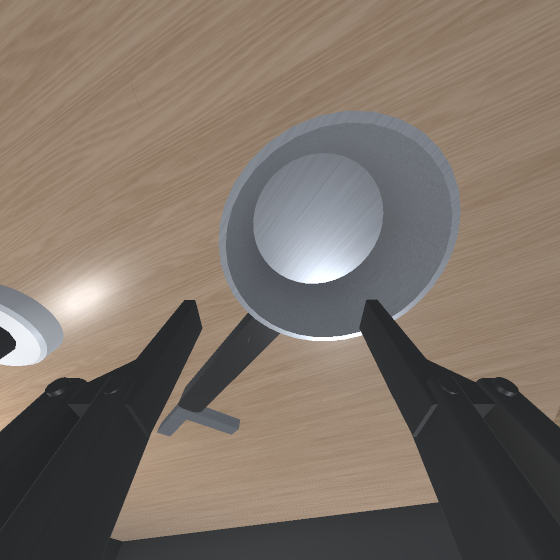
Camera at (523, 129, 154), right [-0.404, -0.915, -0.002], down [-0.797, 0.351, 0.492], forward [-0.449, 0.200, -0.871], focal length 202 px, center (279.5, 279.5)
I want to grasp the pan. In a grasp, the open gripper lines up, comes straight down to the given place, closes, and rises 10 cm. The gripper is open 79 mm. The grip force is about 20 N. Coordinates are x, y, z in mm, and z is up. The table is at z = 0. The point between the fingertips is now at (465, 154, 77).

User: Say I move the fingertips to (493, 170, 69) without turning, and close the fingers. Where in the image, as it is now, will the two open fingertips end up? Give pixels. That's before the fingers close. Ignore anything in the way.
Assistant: (145, 272) and (310, 272)

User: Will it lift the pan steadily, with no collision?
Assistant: No

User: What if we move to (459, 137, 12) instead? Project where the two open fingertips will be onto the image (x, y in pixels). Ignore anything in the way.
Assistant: (252, 259) and (356, 259)

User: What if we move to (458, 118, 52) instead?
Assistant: (274, 276) and (413, 275)

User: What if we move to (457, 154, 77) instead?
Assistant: (208, 326) and (366, 326)

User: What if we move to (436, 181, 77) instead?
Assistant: (190, 365) and (327, 365)
